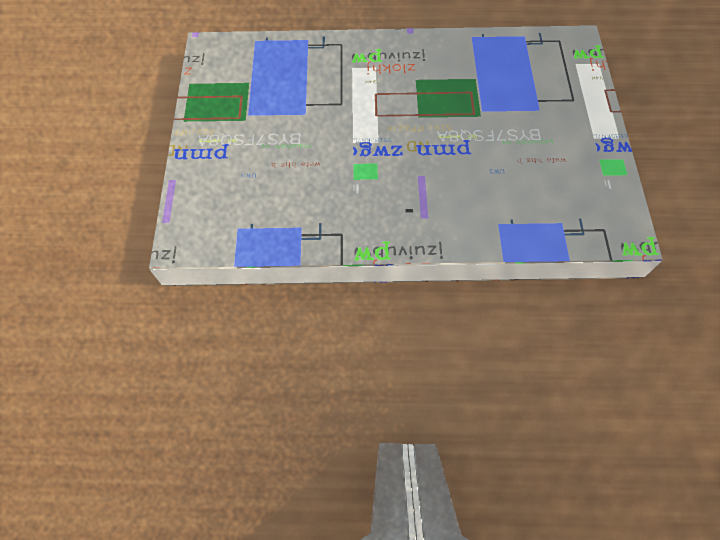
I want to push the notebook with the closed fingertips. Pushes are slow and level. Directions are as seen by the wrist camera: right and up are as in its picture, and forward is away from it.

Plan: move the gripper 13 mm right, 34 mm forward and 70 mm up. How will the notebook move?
It slides, and turns counterclockwise by about 5° (seen from above).

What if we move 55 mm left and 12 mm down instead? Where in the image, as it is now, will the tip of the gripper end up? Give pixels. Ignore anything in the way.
(183, 508)
